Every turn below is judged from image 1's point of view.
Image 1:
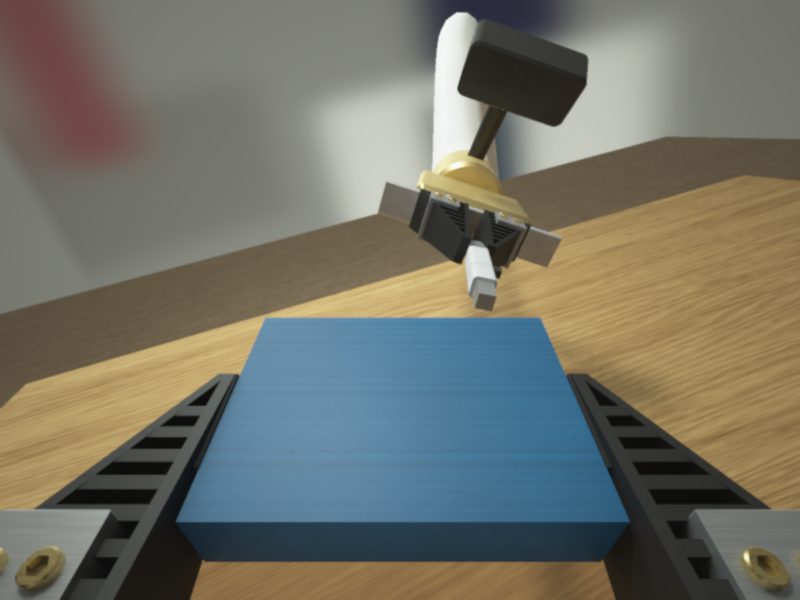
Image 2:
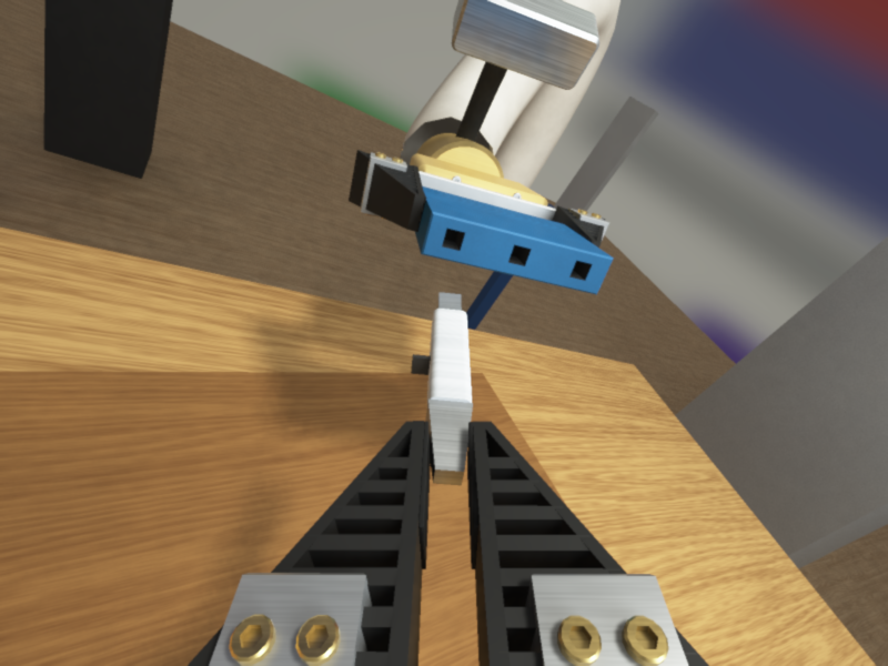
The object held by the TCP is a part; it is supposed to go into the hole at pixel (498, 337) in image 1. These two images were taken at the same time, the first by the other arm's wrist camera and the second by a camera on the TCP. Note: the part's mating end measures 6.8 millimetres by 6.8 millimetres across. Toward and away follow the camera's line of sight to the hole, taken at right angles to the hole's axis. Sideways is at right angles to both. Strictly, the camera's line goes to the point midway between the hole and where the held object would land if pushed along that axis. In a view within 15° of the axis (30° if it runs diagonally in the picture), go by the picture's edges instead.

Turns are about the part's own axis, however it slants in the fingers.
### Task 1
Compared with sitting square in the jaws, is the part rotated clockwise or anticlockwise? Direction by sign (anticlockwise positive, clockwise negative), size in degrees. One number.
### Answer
7

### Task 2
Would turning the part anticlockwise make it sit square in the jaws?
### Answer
No

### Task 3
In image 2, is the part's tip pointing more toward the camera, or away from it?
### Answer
Away
